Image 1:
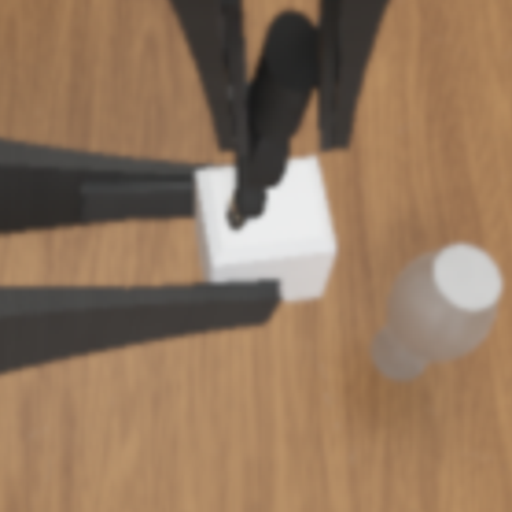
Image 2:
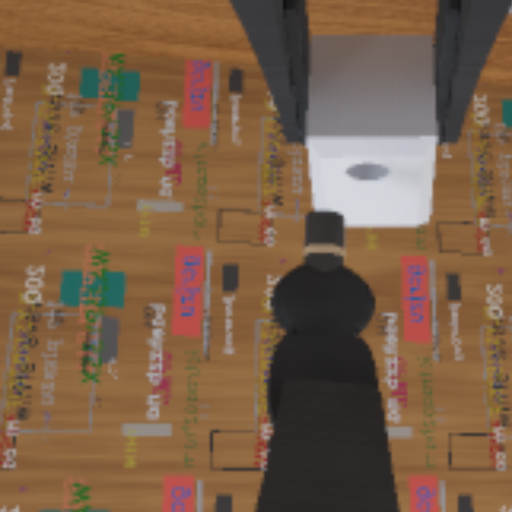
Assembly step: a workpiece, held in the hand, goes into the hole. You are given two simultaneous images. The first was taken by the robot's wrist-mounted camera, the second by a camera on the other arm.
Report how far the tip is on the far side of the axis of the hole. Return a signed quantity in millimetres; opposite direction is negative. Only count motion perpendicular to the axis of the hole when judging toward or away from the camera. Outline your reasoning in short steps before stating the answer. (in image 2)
Image 2: tip at [324, 215], hole at [368, 172]
Image 1: tip at [235, 218], hole at [238, 210]
Let g be the gap along the axis, d the offset away from image 2's camera, and s the offset to the right in image 2
s ≈ -6.8 mm
In image 2 it looks 6.7 mm out along the axis: 0.8 g + 0.6 d + 0.02 s = 6.7
In image 1 it looks -0.4 mm across the axis (right is positive): 0.97 d - 0.23 s = -0.4
Solving: g = 10.1 mm, d = -2.0 mm
Answer: -2.0
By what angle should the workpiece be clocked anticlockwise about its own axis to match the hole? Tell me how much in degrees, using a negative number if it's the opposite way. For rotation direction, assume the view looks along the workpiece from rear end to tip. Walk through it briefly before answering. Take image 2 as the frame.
Across its tip, its midline runs from [305, 214] to [344, 217]
Matched to the hole, that would run from [305, 215] to [344, 215]
So it's rolled about 9° clockwise
Answer: 9
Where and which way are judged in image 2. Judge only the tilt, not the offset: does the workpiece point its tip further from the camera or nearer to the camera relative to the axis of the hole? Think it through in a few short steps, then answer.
Tip at [324, 215]
20 mm back along its center line: [322, 334]
If it were straight, that would be at [321, 328]
The difference has a component of 7.2 px further from the camera
At about 3.06 px/mm, that's 7.2 / 3.06 = 2.4 mm
Its rear end leans asin(2.4 / 20) = 7° that way, so its tip points nearer to the camera
Answer: Nearer
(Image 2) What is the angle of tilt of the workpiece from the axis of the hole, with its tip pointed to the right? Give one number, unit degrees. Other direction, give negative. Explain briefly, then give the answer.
Tip at [324, 215]
20 mm back along its center line: [322, 334]
If it were straight, that would be at [321, 328]
The difference has a component of 0.9 px to the right
At about 6.79 px/mm, that's 0.9 / 6.79 = 0.1 mm
Its rear end leans asin(0.1 / 20) = 0° that way
Answer: 0
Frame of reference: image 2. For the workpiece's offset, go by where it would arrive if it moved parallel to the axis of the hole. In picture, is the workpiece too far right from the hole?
No
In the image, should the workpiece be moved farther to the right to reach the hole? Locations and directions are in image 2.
Yes
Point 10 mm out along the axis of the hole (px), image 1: [241, 184]
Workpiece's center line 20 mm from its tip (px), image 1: [255, 160]
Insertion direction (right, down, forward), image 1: [-0.10, 0.38, 0.92]
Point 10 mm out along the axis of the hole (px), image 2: [368, 223]
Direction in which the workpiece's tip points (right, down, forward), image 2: [0.00, -0.93, 0.38]
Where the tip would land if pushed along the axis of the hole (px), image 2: [326, 164]
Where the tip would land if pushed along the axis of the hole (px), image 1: [232, 243]
